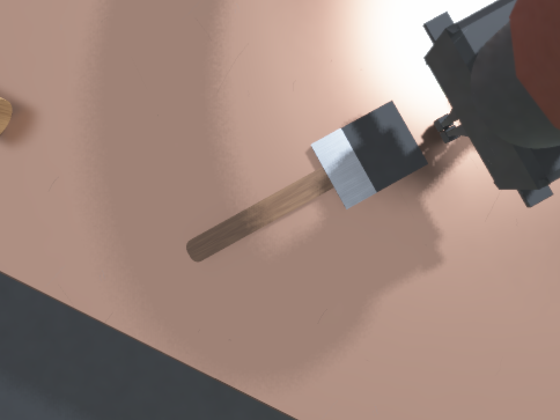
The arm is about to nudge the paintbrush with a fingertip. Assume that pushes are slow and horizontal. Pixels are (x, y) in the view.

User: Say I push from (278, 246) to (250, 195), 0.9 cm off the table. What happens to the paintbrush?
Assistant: It slides, and turns clockwise by about 20° (seen from above).

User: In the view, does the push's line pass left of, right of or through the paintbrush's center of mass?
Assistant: Left of it

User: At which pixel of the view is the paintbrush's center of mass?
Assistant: (327, 177)
